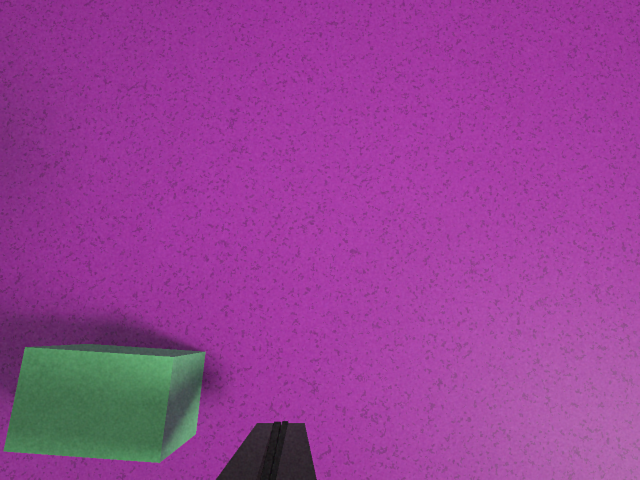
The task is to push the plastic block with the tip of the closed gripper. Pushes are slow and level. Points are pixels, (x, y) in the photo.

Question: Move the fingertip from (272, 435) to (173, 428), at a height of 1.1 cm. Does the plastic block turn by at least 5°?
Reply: Yes
